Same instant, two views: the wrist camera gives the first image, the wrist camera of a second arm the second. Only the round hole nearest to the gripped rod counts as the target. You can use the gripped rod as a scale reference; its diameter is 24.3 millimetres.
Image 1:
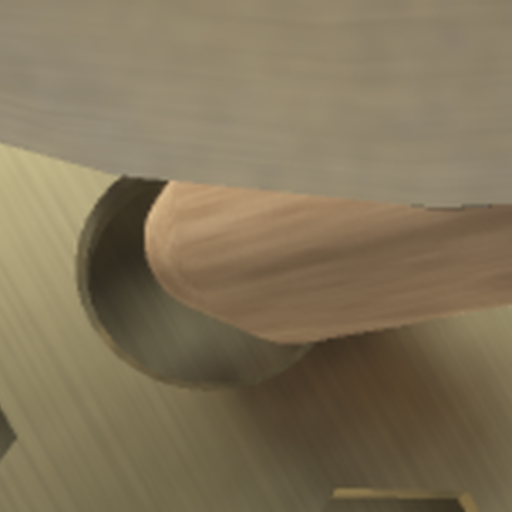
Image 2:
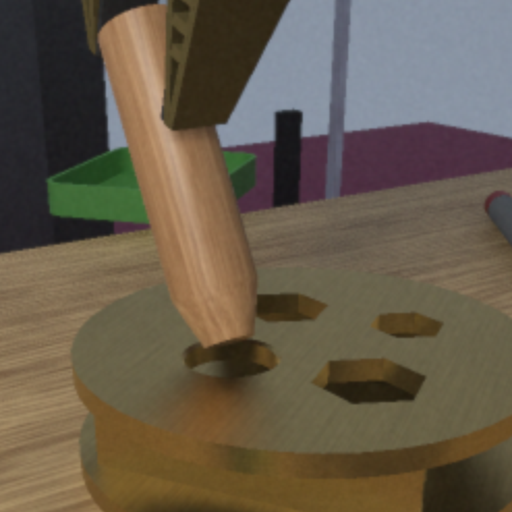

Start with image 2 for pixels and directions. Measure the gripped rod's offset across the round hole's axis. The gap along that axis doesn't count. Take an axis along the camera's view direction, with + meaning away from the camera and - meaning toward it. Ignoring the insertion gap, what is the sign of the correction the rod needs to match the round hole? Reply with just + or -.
+
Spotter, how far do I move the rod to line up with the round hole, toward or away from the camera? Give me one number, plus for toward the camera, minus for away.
-1.3 mm
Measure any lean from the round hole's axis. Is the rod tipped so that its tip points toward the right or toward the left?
Its tip points toward the right.
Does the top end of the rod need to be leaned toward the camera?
Yes
